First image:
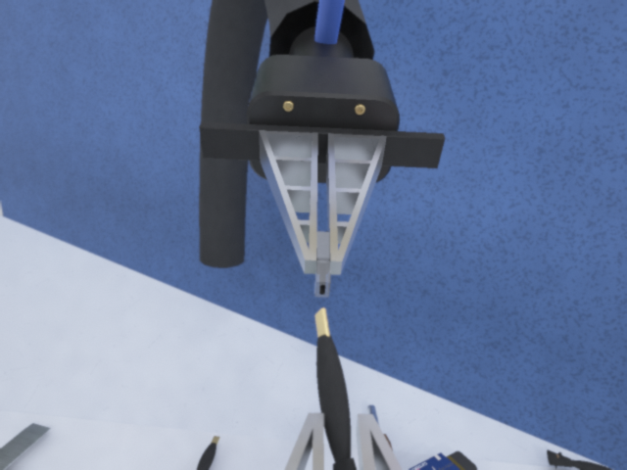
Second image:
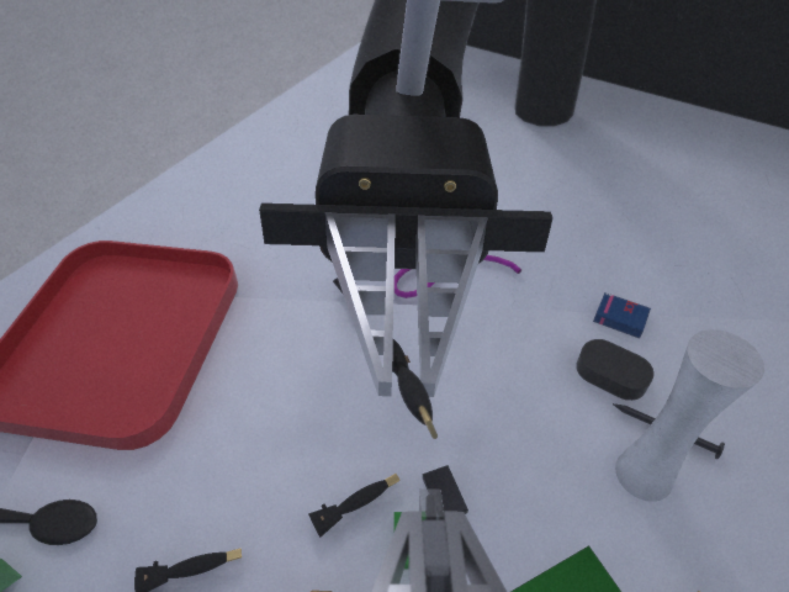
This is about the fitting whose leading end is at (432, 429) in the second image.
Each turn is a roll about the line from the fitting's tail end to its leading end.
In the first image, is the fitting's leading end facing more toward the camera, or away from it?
Away

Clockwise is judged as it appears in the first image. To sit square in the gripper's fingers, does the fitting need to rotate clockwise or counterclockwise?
Counterclockwise

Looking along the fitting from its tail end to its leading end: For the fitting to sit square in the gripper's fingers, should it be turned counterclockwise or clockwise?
Counterclockwise

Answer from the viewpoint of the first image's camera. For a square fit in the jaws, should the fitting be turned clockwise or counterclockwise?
Counterclockwise
